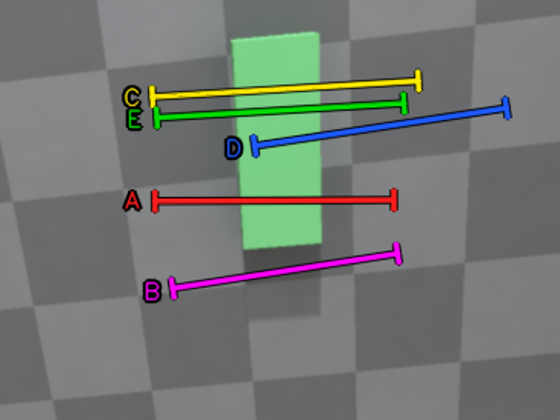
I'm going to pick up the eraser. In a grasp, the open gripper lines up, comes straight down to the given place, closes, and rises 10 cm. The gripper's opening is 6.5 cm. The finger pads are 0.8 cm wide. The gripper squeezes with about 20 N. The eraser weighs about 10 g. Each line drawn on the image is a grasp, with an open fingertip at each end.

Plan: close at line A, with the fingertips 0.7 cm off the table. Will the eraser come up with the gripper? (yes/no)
yes
